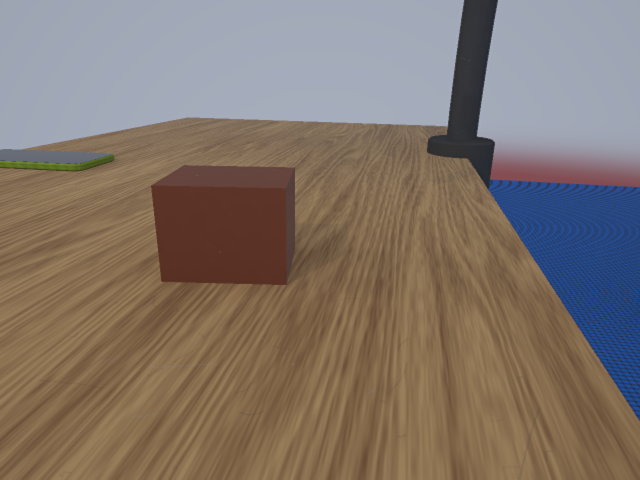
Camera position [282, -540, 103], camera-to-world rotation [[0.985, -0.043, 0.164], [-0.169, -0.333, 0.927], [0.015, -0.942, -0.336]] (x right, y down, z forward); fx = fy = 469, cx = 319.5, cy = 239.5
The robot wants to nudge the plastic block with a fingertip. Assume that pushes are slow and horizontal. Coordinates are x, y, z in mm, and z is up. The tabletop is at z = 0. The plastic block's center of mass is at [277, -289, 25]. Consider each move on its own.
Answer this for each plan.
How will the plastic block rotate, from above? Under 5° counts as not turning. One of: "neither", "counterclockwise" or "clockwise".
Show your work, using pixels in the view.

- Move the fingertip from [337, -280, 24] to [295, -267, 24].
Center of mass: [232, 221]
Path: [334, 215] to [263, 211]
Looking along the push, its line passes 26 mm right of the center of mass.
Pushing on the right turns it counterclockwise.
Answer: counterclockwise

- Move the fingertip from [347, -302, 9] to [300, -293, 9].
Center of mass: [232, 221]
Path: [361, 251] to [275, 249]
Looking along the push, its line passes 1 mm right of the center of mass.
That leaves almost no lever to turn it.
Answer: neither
